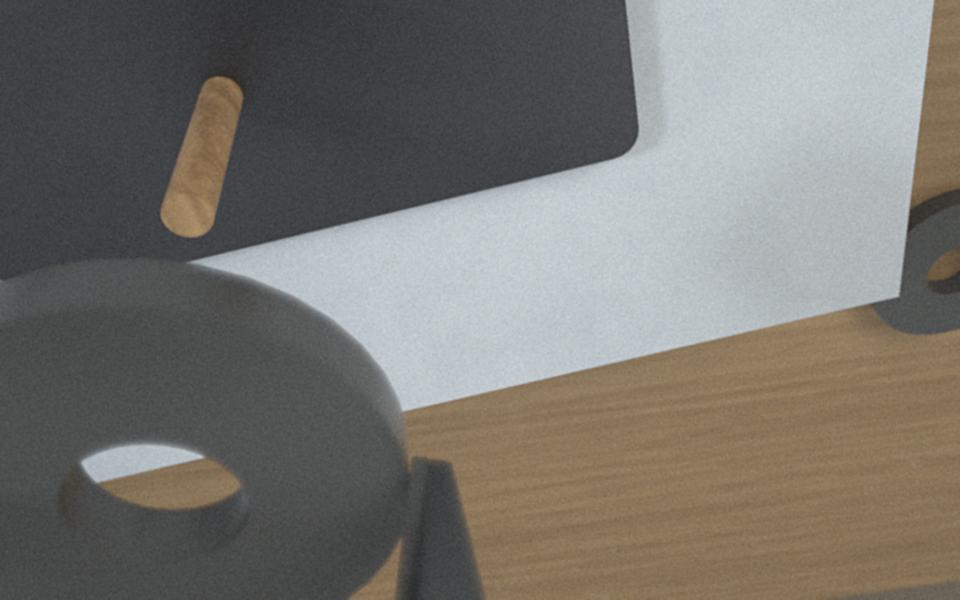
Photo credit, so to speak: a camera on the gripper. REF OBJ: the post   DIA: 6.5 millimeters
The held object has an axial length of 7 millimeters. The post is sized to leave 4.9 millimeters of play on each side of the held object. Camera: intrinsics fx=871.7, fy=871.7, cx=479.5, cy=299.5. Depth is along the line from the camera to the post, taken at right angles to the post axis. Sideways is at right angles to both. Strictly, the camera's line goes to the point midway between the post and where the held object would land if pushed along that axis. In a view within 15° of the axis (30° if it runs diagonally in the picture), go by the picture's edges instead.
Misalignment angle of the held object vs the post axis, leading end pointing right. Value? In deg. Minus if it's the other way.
0
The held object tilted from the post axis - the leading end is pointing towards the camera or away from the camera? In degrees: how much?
0 degrees
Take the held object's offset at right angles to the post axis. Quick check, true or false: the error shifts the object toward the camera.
False
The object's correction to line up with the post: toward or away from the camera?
Toward
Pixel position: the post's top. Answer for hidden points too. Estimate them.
(187, 215)
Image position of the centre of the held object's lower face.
(168, 453)
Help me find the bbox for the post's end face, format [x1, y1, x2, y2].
[160, 193, 213, 236]
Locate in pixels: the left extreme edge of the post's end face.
(161, 208)
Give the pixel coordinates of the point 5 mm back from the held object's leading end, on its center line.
(158, 494)
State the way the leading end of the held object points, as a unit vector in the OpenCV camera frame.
[-0.11, -0.61, 0.79]
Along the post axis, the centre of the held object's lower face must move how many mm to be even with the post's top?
37.9 mm
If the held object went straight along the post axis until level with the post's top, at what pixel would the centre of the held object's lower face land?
(217, 236)
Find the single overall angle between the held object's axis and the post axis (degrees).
0 degrees
